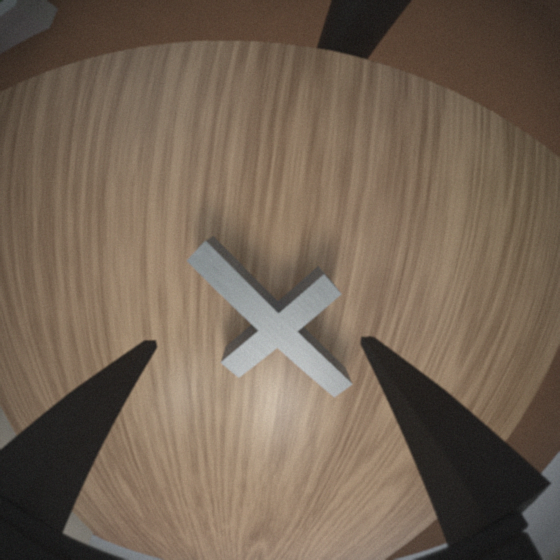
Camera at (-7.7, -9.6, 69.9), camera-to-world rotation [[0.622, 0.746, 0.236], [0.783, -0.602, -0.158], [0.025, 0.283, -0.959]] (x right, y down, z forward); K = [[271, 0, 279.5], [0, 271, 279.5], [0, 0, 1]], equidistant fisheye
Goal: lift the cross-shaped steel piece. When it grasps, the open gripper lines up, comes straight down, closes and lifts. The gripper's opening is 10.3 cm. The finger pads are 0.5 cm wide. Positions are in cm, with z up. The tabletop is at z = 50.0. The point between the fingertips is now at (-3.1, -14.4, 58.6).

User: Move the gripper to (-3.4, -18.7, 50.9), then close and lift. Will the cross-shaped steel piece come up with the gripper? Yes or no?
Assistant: No

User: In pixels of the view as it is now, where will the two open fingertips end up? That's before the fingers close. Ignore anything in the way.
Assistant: (157, 322) and (283, 321)

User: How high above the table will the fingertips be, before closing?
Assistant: 0.9 cm
